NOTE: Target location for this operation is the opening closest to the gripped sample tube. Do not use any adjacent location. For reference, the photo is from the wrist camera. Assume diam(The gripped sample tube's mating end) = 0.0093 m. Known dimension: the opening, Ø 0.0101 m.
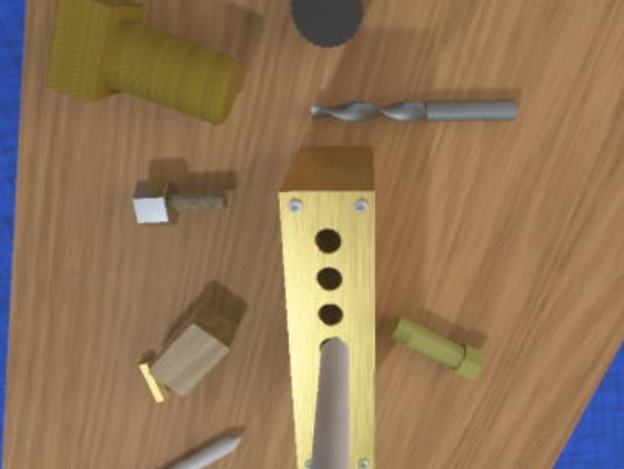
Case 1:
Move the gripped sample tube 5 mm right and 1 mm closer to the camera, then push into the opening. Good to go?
No. That move goes the wrong way. Move the gripped sample tube 5 mm left and 1 mm closer to the camera. Then push it straight in.
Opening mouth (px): [329, 279]
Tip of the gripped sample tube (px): [335, 339]
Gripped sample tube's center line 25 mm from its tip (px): [333, 382]
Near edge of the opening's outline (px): [330, 267]
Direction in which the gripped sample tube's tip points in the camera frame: [-0.05, -0.38, 0.92]
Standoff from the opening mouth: 42 mm
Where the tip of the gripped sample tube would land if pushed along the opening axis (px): [340, 282]
